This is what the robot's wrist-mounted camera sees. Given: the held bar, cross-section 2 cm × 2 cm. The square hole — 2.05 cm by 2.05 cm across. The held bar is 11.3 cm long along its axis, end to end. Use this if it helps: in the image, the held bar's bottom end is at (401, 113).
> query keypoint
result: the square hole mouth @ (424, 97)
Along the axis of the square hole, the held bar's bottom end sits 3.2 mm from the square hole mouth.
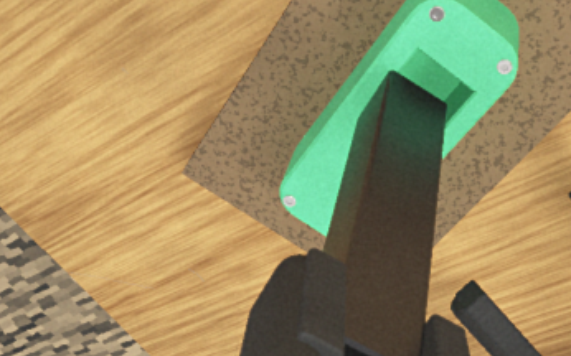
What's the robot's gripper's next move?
Swing the held bar's rear end 2° further from the camera, pivoting on its leading end. Twist it 4° clockwise, as seen from its rear end. Shift the held bar 6 mm to the right and 5 mm nearer to the camera. Then push it straight in.
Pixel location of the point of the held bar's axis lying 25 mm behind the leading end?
(393, 156)
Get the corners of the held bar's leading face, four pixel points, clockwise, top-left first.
(390, 67), (449, 104), (411, 155), (355, 121)
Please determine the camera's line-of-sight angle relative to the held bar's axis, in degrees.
27
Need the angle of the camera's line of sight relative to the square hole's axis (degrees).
28
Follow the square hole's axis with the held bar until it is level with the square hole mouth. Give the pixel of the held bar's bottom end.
(403, 108)
